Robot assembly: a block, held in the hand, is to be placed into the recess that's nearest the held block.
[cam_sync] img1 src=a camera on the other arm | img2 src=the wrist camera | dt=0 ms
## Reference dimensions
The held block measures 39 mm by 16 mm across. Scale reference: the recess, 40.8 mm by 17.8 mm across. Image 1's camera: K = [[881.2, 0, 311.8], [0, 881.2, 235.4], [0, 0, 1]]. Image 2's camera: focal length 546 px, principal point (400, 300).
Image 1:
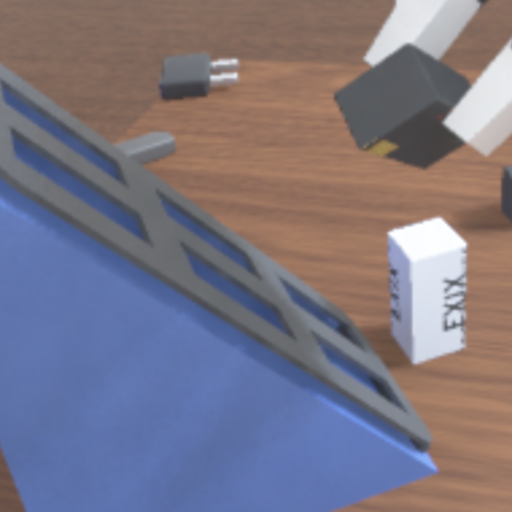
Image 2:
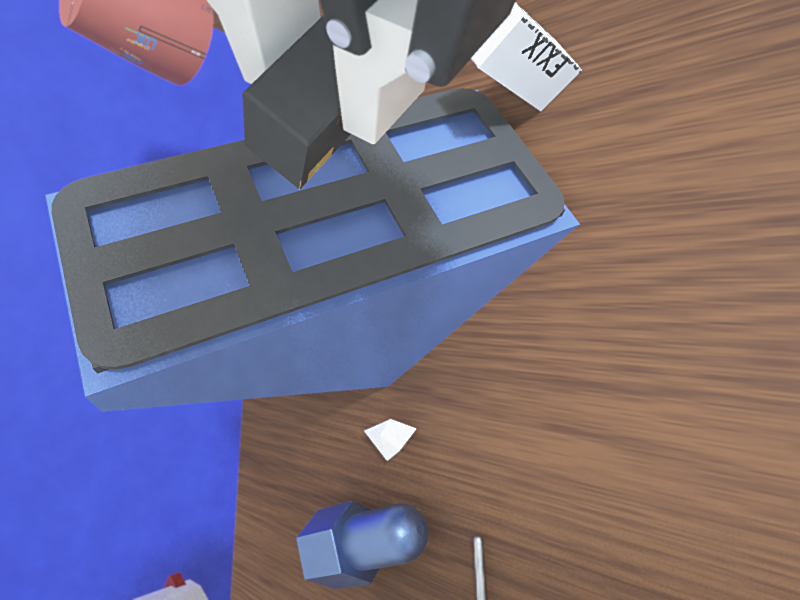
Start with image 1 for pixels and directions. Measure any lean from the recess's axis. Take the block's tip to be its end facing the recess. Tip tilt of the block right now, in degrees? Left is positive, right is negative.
+13°
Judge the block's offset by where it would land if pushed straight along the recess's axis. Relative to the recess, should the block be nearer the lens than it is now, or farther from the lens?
Farther
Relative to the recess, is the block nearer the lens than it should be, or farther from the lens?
Nearer
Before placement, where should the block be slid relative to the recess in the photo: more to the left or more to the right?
It should be slid more to the right.
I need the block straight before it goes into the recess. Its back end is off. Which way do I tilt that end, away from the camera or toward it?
Away from the camera.
